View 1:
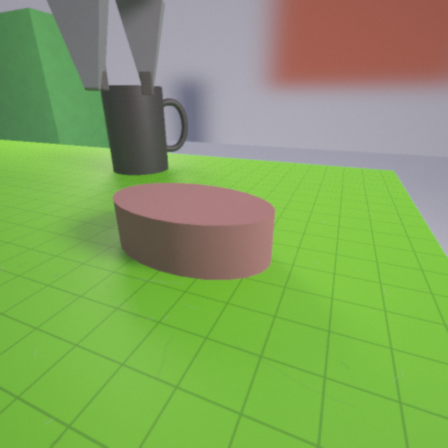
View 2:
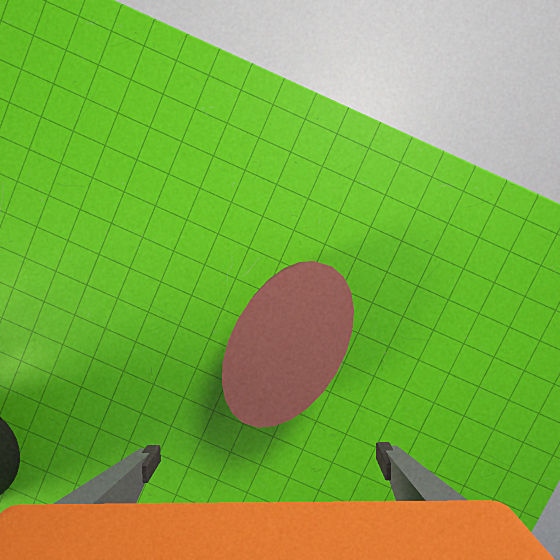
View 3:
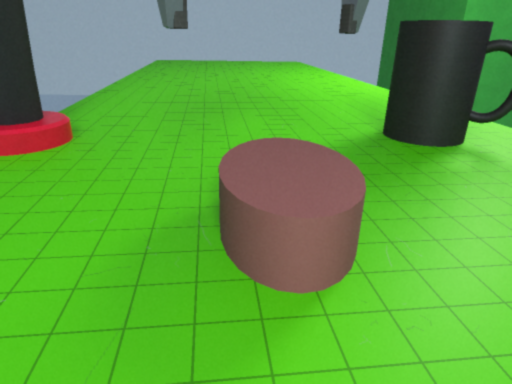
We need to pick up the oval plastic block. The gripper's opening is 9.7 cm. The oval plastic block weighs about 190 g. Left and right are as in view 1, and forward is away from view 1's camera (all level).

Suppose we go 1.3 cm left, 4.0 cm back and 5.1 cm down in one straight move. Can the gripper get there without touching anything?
Yes.
